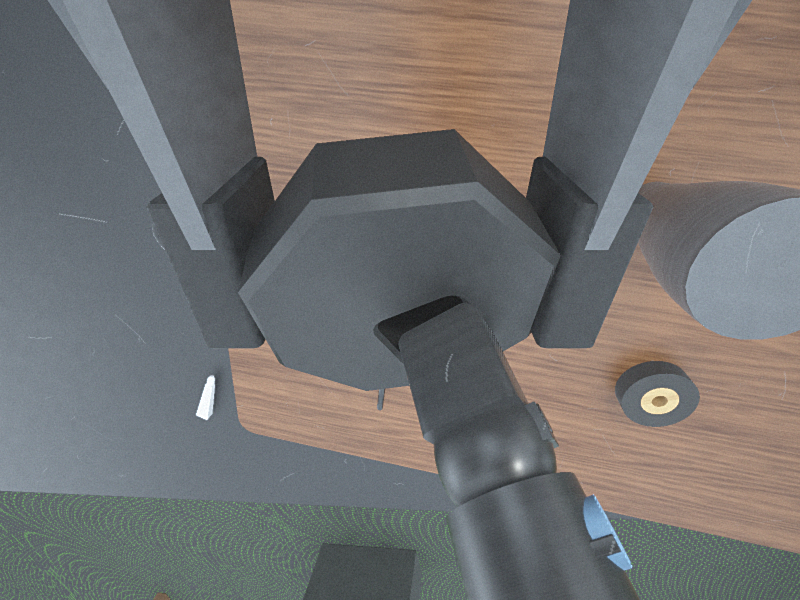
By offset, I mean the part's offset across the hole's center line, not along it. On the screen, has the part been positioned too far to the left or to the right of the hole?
It has been positioned too far to the right.
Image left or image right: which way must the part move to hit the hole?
Image left
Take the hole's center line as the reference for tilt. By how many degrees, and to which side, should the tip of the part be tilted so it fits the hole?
7° to the right
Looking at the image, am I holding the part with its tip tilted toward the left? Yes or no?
Yes
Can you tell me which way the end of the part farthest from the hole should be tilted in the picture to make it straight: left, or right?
Left
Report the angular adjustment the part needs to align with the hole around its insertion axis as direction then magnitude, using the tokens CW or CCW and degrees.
CW 4
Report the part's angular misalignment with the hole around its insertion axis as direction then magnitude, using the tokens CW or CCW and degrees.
CCW 4
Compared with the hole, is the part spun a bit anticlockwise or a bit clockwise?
anticlockwise
